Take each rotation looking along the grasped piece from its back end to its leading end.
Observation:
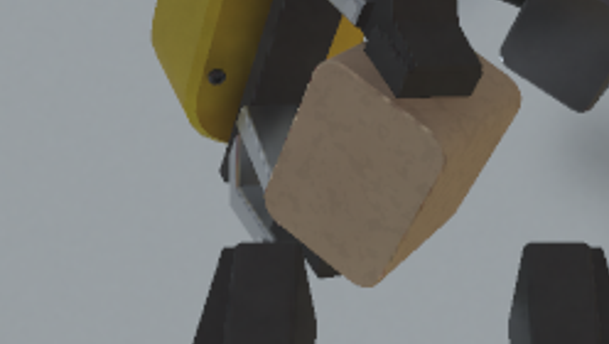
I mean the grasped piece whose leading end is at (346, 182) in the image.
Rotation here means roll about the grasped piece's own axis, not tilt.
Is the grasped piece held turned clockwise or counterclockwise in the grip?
counterclockwise
